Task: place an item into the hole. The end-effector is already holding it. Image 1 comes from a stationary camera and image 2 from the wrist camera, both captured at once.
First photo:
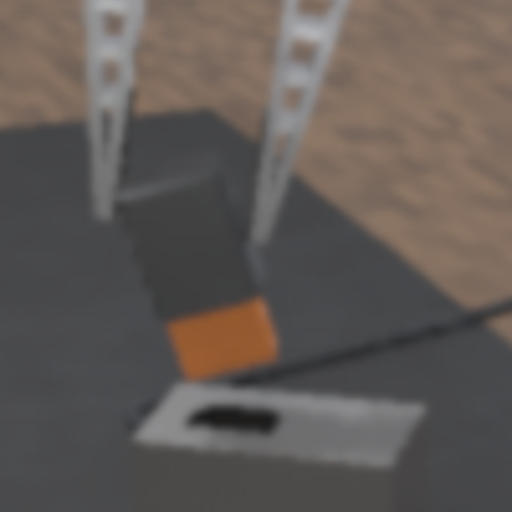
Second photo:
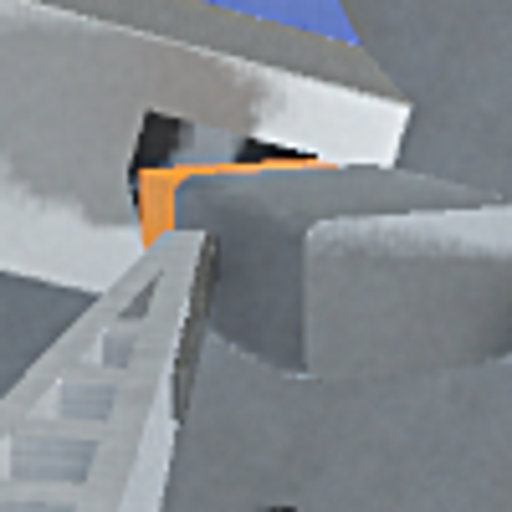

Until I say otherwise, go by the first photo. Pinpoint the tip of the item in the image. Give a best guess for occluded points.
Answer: (233, 355)
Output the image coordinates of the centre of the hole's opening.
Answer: (235, 418)
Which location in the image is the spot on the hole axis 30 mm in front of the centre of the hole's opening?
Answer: (229, 302)
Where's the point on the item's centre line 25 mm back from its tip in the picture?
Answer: (201, 268)
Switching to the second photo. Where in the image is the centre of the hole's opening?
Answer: (216, 187)
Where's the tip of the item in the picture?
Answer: (229, 223)
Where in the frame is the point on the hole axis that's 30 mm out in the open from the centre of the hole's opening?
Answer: (243, 258)
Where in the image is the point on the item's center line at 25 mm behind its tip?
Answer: (311, 253)
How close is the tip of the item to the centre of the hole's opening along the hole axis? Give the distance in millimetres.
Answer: 16.2 mm
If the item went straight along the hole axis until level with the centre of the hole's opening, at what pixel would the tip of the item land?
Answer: (216, 186)
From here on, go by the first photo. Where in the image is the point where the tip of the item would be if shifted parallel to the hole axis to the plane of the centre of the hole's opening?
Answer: (236, 418)
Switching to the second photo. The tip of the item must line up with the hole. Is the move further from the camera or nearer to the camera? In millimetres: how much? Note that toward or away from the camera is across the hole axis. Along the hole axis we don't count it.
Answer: 0.1 mm further
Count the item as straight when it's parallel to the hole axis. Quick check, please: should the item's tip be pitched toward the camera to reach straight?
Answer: Yes
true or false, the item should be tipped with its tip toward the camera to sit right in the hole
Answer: true
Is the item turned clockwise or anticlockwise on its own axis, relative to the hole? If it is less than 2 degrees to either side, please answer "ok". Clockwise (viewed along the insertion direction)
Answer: anticlockwise
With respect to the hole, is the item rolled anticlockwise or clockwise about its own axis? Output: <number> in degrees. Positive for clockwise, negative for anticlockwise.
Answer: -15
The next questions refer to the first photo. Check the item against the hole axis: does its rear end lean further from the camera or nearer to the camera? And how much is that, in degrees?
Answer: 7 degrees nearer
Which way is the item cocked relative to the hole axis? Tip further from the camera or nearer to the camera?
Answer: further
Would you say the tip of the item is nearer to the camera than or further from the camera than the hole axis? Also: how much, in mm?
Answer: 0.0 mm
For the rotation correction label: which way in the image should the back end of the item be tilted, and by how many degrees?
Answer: Right, 15°
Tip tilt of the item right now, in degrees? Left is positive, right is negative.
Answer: -15°
